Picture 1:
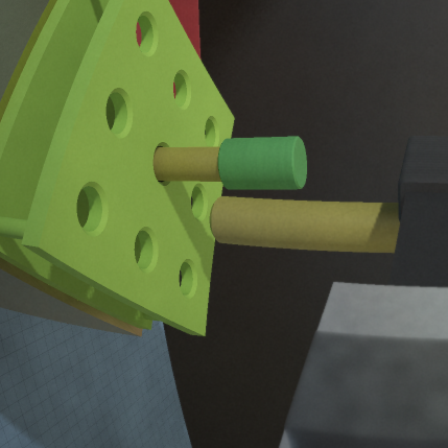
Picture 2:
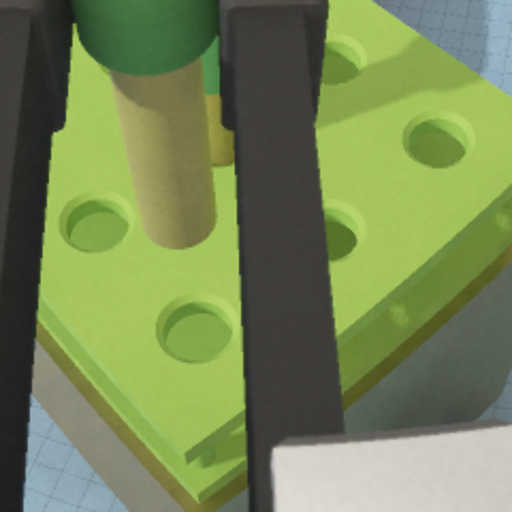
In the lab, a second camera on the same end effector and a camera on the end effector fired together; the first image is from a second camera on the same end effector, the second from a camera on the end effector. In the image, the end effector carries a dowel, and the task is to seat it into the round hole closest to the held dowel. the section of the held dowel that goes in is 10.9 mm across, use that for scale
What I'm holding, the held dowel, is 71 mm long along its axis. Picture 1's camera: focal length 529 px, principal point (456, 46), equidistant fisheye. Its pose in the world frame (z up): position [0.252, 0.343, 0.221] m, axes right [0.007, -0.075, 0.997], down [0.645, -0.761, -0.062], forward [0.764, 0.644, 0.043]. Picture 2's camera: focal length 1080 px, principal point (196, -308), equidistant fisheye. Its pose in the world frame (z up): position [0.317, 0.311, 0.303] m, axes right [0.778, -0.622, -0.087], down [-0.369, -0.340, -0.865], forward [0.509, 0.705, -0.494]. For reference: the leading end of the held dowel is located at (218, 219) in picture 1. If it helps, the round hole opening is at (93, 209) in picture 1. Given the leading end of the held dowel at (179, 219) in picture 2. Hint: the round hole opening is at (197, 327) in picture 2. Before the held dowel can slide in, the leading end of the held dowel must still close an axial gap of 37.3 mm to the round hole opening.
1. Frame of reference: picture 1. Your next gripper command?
Tilt the dowel's back end 3° up in the image and 3° away from the camera, pivoting on its tip. Shift the dowel 0.9 mm up in the image. Then push it straight in.
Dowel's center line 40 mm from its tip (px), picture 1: (387, 227)
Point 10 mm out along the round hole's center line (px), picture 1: (123, 211)
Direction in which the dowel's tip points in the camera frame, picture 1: [-1.00, 0.02, 0.02]
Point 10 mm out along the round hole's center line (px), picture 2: (191, 301)
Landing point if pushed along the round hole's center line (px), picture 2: (201, 331)
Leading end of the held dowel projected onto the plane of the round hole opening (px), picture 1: (92, 212)
